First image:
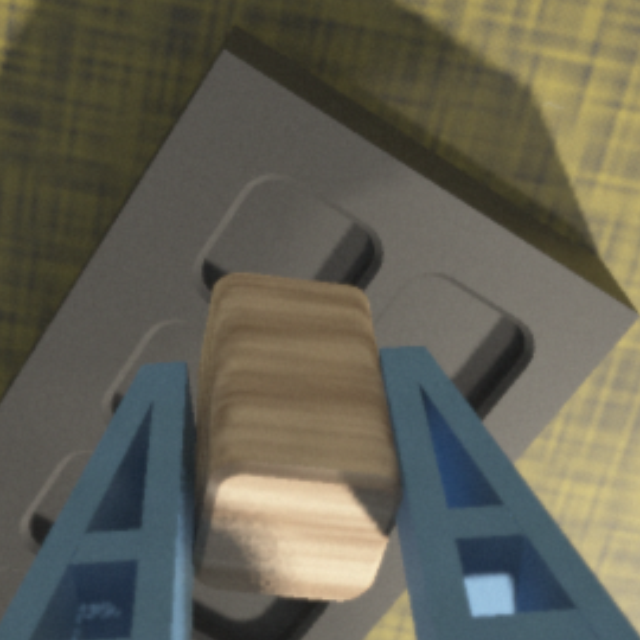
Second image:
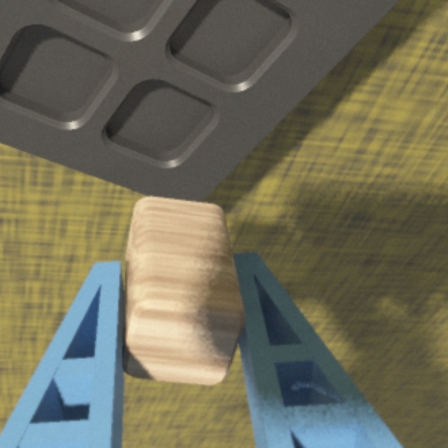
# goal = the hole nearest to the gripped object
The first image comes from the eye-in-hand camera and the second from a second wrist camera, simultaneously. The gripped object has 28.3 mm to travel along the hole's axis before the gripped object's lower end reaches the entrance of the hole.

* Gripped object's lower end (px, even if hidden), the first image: [281, 334]
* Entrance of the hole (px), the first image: [287, 264]
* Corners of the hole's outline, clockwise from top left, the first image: [265, 169], [387, 246], [307, 354], [188, 283]
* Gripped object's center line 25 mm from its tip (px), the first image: [292, 507]
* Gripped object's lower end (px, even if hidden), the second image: [174, 234]
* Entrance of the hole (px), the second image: [160, 126]
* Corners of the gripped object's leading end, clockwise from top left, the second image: [140, 196], [222, 206], [205, 268], [128, 260]
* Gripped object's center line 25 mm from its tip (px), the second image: [181, 329]
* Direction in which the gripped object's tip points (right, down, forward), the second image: [-0.03, -0.53, 0.85]
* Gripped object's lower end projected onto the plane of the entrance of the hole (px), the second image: [160, 136]
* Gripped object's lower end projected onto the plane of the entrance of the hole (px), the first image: [287, 244]

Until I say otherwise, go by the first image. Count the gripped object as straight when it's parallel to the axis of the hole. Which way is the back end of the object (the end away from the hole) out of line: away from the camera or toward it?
Away from the camera

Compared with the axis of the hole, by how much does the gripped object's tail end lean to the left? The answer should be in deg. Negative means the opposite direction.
-5

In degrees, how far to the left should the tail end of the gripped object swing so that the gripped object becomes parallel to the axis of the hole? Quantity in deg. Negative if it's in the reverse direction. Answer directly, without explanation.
5

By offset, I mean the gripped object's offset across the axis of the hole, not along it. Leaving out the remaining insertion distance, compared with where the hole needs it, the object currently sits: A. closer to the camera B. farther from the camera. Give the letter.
A

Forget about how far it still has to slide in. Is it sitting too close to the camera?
Yes

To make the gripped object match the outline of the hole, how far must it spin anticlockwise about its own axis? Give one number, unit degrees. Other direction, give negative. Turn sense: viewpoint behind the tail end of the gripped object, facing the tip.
-23

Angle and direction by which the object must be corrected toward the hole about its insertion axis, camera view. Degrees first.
23° clockwise

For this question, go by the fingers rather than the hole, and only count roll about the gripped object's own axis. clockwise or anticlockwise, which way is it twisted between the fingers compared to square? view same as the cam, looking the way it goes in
clockwise

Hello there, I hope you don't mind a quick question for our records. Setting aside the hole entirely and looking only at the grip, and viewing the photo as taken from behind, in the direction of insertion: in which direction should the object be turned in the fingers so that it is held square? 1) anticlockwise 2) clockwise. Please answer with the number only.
1
